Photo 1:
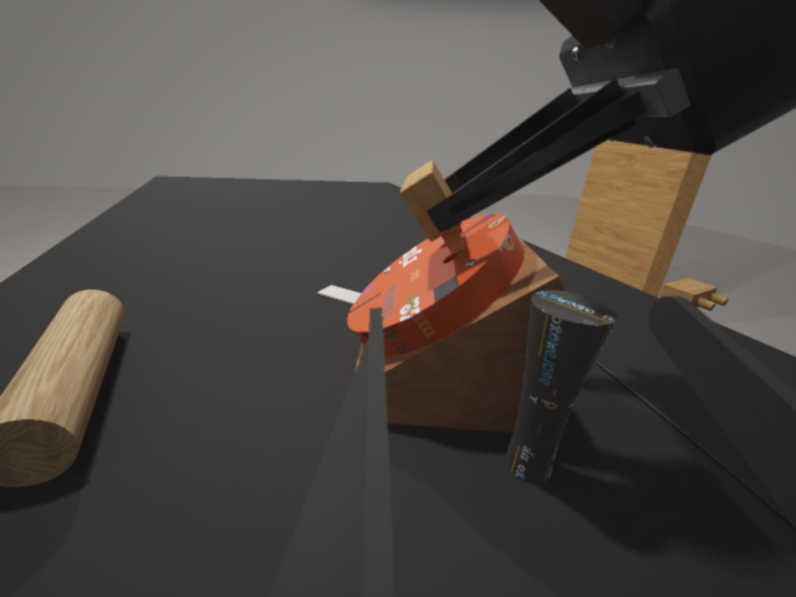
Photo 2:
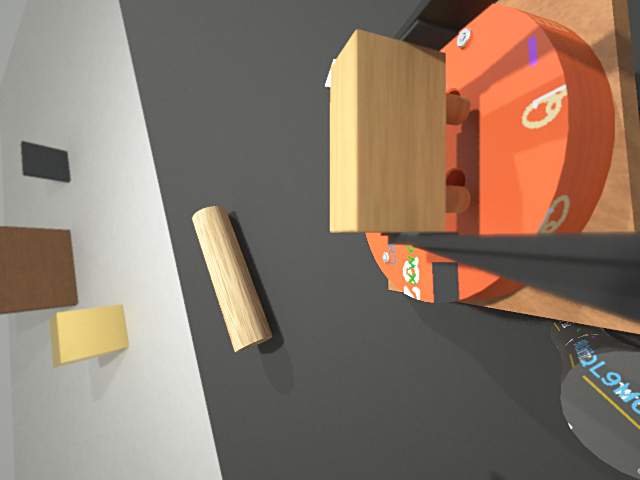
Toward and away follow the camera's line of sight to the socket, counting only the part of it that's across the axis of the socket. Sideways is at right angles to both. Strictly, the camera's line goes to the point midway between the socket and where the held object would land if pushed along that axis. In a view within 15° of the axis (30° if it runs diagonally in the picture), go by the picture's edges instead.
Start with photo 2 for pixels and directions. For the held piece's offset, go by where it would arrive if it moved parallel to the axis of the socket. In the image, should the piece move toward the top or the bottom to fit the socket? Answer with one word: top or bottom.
top
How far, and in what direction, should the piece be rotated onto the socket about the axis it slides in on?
4.1 degrees counterclockwise
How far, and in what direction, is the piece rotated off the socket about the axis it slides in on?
4.1 degrees clockwise
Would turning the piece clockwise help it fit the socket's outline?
No.
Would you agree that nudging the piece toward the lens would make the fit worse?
Yes
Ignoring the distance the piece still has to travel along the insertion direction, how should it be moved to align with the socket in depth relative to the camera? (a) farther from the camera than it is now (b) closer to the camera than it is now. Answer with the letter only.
a
